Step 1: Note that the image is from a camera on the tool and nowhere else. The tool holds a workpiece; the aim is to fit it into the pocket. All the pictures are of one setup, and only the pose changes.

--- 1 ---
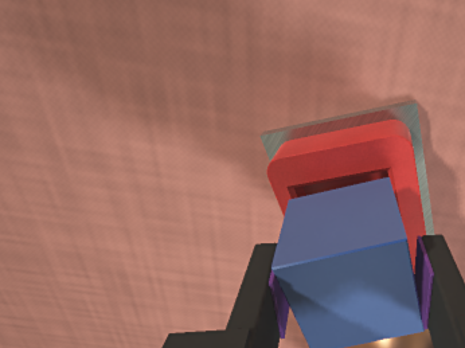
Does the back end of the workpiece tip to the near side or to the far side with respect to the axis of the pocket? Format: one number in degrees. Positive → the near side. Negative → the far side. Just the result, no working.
2
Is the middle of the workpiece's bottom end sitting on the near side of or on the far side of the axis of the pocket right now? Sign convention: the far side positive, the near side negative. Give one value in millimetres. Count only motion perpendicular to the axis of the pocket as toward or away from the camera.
-3
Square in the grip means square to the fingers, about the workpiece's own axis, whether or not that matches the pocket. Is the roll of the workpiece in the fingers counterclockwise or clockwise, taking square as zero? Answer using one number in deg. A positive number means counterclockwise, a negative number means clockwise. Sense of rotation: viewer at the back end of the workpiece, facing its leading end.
11

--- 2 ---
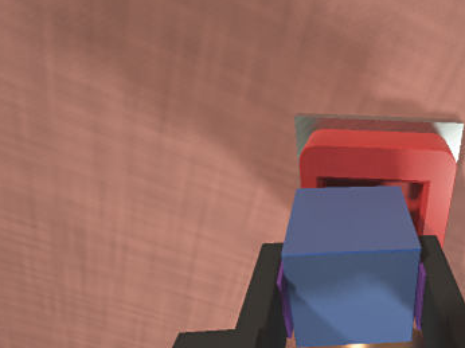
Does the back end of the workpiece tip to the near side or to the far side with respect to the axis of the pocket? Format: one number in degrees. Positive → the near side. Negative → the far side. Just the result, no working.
0
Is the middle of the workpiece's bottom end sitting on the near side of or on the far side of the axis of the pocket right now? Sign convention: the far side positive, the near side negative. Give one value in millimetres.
0
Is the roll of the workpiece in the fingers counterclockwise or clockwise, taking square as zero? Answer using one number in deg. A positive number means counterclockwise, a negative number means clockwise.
-1

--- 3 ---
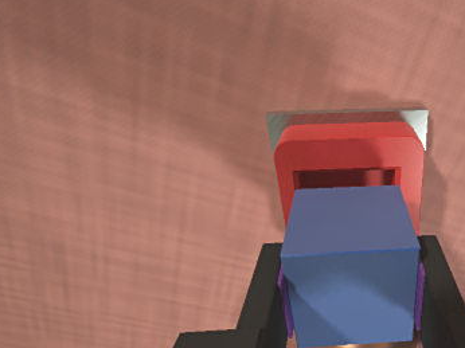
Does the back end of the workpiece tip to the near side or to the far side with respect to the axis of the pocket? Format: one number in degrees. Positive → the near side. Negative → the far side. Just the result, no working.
0
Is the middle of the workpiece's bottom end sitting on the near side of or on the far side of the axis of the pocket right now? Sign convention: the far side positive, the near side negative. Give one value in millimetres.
0
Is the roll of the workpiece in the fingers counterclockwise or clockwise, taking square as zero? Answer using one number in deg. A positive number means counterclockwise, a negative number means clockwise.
0

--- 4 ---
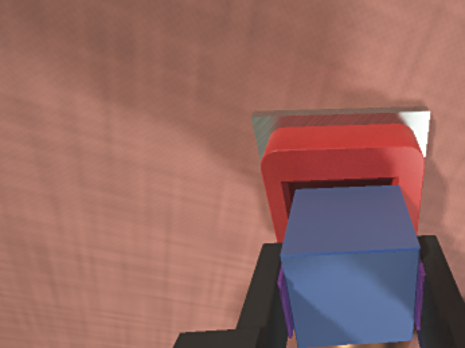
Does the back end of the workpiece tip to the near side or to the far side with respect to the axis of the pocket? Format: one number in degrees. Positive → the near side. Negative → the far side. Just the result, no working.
7
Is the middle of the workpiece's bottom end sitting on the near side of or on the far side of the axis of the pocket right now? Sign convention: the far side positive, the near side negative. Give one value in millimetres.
1
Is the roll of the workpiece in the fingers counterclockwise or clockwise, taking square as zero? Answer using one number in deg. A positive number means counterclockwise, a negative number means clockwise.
0

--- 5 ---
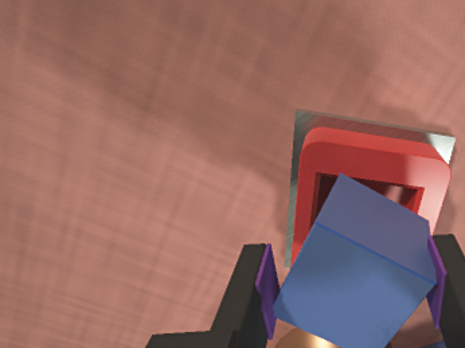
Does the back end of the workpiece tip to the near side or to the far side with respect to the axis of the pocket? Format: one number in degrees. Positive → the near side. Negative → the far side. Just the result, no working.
3
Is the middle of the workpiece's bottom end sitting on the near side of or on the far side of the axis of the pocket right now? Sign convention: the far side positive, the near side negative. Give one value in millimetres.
0
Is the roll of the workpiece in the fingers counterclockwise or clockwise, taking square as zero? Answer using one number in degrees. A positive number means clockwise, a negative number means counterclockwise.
29

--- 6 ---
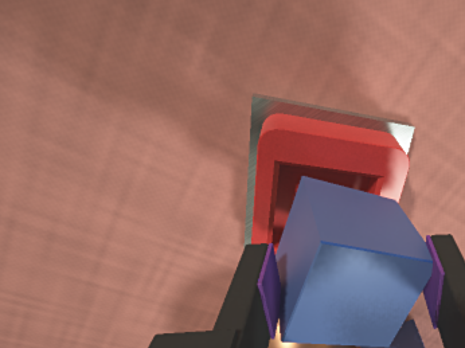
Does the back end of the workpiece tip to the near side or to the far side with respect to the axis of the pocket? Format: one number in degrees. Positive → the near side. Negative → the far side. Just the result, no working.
-1
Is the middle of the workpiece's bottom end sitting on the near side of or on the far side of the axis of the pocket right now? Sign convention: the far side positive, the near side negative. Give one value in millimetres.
1
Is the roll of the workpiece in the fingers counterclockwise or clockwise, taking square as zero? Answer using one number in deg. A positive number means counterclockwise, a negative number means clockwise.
-24

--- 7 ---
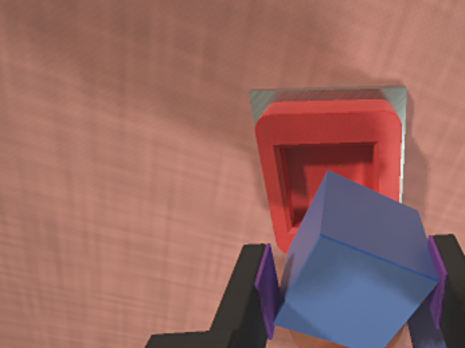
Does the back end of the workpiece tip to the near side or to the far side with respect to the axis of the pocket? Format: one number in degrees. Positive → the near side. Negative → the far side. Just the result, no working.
-1
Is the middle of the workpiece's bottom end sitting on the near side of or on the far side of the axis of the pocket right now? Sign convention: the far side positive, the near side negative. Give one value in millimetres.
6
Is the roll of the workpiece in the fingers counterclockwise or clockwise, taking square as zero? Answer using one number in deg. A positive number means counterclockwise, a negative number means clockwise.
-29

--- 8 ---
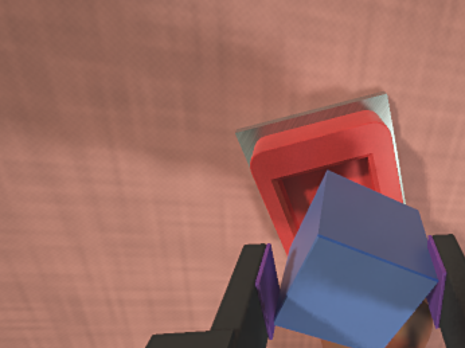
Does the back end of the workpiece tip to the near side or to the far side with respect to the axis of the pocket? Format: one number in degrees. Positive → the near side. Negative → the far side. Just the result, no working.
0
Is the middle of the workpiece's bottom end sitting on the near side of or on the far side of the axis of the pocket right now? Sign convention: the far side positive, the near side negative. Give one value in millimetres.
-1
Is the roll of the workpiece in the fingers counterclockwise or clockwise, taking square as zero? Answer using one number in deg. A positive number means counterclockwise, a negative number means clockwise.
-28
